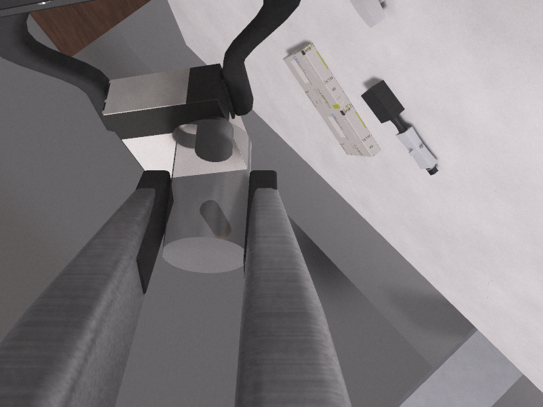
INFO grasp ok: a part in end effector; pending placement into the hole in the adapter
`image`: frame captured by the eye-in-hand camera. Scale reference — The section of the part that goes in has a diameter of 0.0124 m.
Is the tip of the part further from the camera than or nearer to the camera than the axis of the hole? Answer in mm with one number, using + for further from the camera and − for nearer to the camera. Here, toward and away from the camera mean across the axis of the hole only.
-8.8
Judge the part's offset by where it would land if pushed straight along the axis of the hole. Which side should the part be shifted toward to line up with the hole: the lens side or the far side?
the far side
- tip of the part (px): (215, 127)
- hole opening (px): (192, 137)
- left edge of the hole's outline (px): (172, 135)
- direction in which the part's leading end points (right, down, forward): [0.00, -0.86, 0.51]
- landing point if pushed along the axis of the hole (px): (215, 124)
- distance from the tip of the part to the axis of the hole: 11.6 mm
